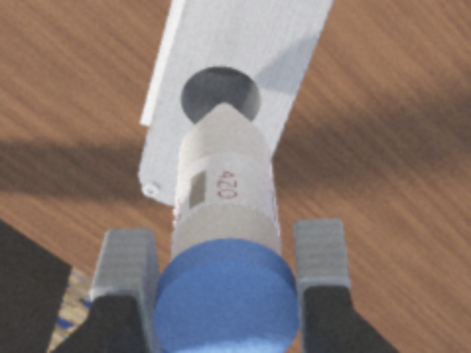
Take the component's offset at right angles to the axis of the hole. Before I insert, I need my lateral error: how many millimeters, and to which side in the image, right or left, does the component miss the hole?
1.2 mm, right
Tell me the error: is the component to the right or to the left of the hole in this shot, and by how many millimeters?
To the right, 1.2 millimeters
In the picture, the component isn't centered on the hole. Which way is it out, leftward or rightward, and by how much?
Rightward, 1.2 mm
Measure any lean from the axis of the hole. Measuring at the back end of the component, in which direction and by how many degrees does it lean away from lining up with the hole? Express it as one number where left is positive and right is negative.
-3°
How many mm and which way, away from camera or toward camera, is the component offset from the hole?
5.7 mm toward the camera.
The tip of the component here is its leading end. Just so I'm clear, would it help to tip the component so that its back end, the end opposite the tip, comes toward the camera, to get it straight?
No
